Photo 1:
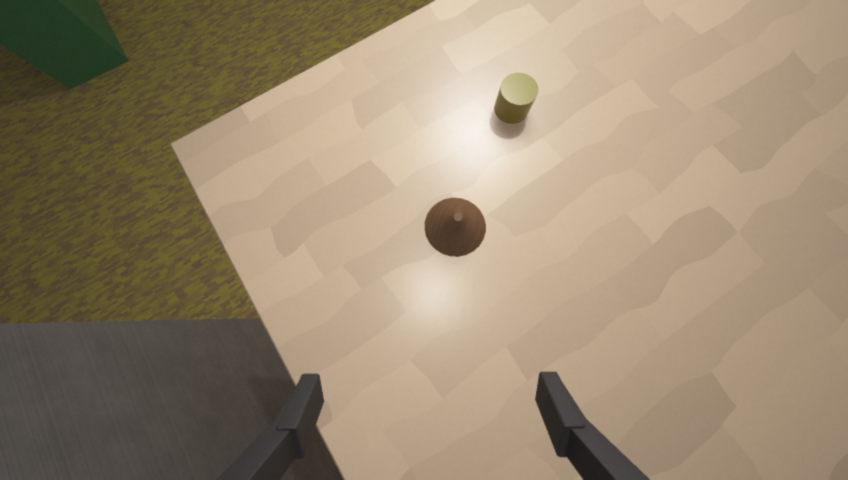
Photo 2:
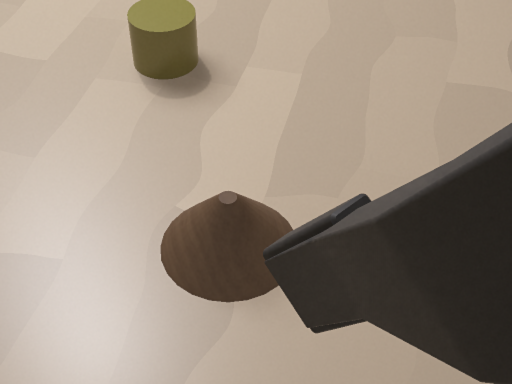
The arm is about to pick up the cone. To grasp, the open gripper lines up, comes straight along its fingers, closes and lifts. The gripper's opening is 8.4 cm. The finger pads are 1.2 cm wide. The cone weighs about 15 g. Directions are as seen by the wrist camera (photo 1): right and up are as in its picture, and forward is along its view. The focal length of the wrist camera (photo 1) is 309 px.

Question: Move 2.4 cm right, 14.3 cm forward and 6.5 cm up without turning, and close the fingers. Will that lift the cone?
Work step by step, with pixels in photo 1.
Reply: Open fingertips: (405, 232) and (503, 231)
Their height above the table: 1.1 cm
Way in: clear.
The fingers overlap it by 1.0 cm from their tips.
They meet a corner or a slope.
That's too steep for friction to hold.
Answer: No.

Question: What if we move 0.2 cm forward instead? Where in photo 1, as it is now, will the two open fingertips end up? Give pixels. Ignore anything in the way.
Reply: (324, 385) and (534, 383)

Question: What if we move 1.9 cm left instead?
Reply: (275, 387) and (489, 385)
